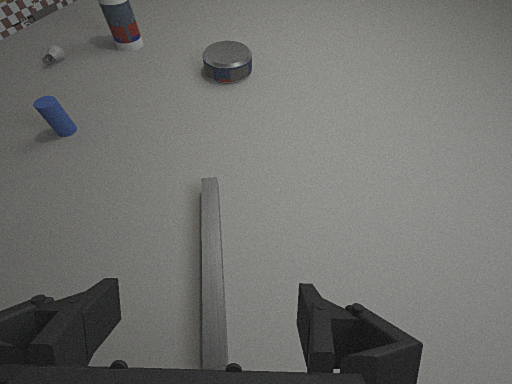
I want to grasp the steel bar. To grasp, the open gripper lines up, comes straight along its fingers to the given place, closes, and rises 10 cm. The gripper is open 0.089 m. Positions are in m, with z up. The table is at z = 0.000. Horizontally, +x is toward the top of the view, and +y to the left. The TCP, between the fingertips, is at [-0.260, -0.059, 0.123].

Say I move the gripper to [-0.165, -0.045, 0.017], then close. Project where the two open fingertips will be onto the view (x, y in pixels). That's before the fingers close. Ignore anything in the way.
[176, 224] and [261, 226]

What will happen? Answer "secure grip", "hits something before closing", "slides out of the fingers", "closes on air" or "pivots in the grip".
secure grip
